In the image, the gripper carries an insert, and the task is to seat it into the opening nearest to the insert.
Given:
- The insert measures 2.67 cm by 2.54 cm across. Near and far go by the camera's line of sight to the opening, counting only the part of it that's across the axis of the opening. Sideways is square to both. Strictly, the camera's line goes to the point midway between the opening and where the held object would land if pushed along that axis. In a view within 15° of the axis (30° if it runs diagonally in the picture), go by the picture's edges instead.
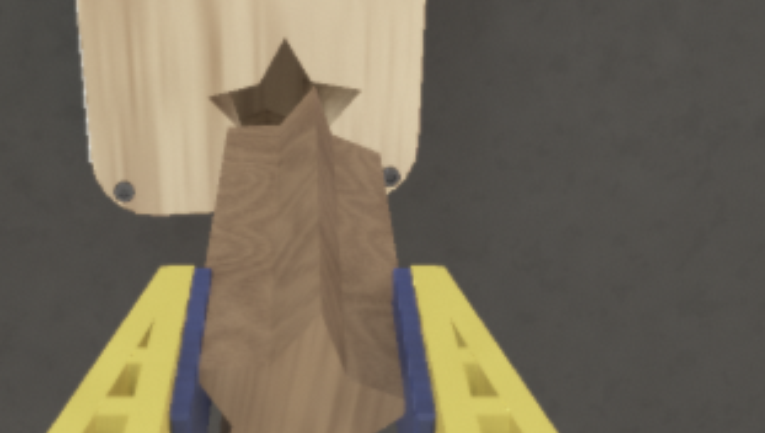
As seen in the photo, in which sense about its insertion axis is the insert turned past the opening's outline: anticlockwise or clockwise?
clockwise

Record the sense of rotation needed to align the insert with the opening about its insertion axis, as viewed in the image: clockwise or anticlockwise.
anticlockwise

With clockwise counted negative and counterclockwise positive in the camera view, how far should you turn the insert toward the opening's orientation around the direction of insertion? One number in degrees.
+10.3°

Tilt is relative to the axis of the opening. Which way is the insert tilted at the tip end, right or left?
Right

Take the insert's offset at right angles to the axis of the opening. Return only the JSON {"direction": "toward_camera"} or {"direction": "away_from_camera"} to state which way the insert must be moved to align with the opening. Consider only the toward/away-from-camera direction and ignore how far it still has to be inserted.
{"direction": "toward_camera"}

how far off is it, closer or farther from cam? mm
farther, 2.2 mm

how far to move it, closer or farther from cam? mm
closer, 2.2 mm
